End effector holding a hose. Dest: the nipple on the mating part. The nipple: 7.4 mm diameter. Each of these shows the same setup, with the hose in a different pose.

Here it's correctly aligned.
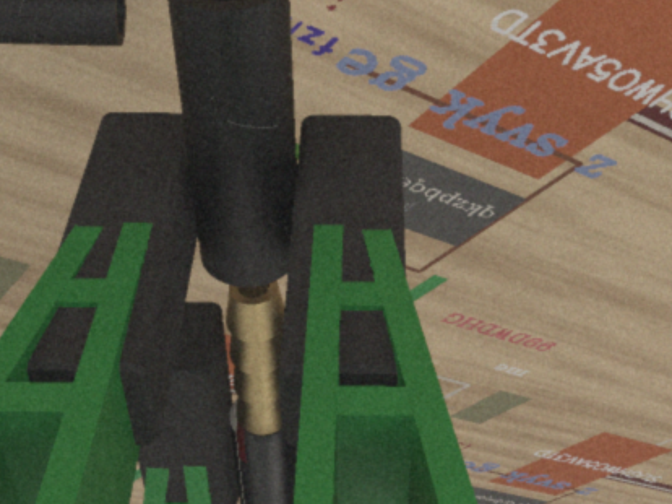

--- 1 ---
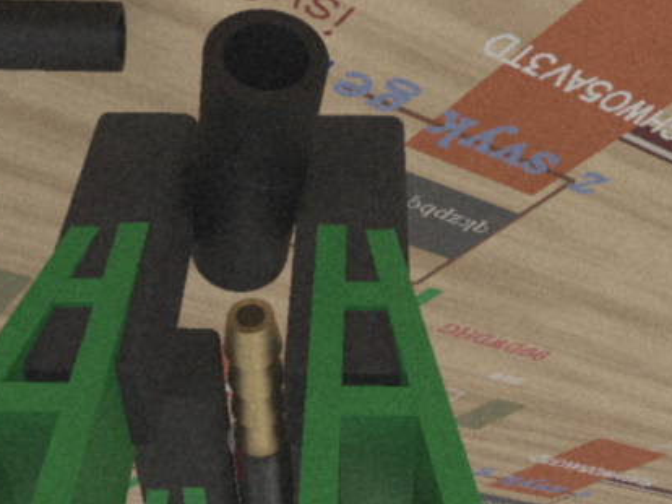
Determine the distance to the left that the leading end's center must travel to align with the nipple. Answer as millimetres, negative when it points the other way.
-1
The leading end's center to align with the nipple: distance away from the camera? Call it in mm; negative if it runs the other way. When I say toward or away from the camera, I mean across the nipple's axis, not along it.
-2
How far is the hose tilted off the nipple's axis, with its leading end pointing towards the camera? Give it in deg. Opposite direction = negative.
-17
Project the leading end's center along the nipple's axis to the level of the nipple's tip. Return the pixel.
(244, 302)
